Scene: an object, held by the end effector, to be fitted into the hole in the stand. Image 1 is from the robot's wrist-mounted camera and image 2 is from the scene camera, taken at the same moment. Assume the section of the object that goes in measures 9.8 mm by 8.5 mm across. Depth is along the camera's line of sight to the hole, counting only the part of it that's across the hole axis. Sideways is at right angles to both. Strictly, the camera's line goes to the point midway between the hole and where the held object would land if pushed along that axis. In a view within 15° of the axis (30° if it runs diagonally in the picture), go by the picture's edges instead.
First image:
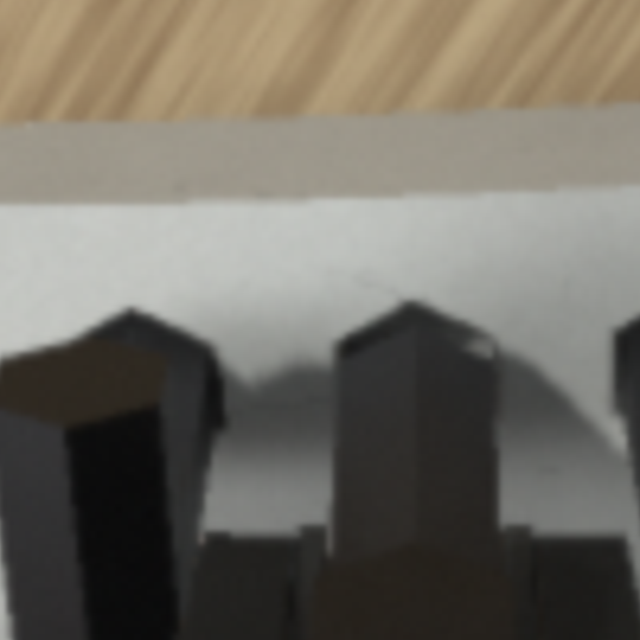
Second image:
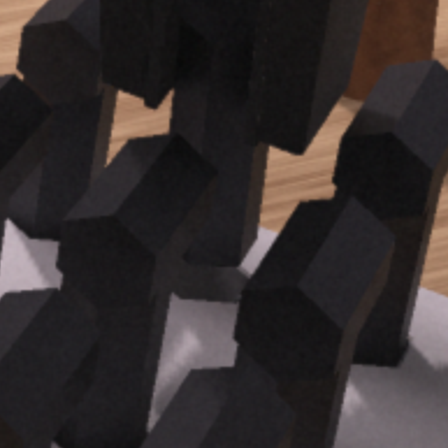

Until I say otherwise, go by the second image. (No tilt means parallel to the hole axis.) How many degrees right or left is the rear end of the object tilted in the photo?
2.7° left.
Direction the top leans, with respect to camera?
Toward the camera.
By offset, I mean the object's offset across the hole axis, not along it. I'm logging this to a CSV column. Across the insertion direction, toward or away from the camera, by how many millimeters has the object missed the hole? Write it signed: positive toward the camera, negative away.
-1.1
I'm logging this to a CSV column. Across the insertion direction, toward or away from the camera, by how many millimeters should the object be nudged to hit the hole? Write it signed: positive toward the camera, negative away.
1.1
